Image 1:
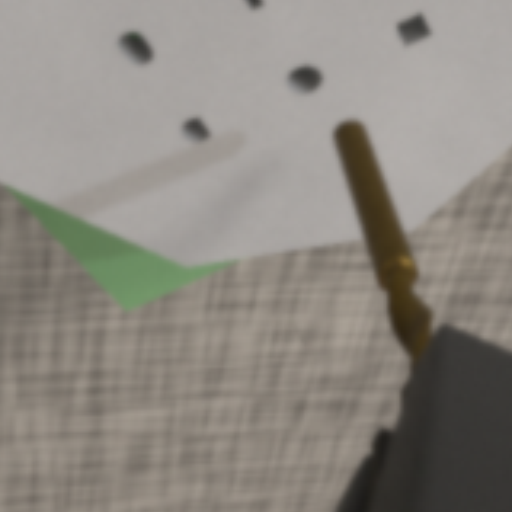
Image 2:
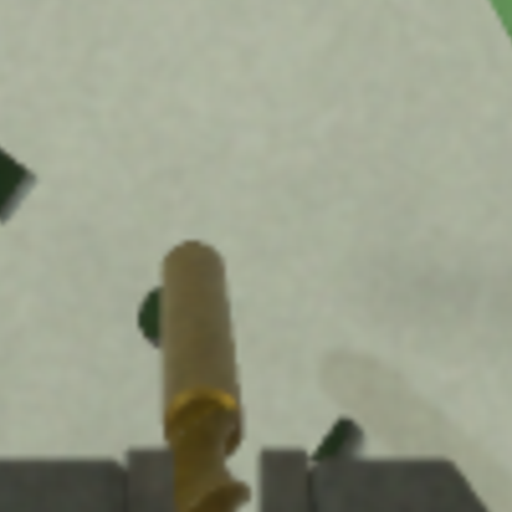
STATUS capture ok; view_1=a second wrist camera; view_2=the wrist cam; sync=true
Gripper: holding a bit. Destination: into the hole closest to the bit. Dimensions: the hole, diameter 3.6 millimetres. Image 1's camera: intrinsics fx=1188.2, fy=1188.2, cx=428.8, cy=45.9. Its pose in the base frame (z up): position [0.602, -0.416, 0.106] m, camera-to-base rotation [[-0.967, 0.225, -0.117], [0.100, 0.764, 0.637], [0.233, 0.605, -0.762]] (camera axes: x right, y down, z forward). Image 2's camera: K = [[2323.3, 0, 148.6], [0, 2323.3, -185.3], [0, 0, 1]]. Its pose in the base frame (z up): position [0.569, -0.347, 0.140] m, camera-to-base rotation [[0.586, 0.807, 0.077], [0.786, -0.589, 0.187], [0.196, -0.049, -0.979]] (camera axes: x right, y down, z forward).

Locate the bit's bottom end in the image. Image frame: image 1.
[349, 133]

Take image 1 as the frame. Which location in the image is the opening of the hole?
[304, 80]

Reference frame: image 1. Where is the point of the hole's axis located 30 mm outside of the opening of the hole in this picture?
[361, 313]

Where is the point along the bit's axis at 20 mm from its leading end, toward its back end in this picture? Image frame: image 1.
[388, 249]

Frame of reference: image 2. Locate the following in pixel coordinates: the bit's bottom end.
[192, 271]

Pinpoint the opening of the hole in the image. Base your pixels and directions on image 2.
[171, 317]

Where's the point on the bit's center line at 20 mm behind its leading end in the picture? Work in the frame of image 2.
[201, 397]

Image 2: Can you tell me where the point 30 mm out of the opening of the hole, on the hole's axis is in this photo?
[318, 433]

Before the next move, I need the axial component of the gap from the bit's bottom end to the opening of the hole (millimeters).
7.1

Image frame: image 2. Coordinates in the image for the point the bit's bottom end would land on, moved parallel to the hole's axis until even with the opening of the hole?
[164, 252]

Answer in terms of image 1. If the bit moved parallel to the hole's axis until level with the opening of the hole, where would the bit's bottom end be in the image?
[336, 86]

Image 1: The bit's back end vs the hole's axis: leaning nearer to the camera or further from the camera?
nearer

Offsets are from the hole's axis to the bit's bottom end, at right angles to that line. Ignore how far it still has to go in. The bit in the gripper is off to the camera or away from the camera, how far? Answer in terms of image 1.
Away from the camera, 1.9 mm.

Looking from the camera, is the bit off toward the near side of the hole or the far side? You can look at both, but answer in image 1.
Far side

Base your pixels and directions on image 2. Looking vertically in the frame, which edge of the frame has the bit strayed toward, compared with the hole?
The top edge

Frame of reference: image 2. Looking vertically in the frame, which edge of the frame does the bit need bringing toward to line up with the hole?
The bottom edge

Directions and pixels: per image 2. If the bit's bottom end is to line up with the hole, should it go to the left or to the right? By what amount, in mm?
0.4 mm right
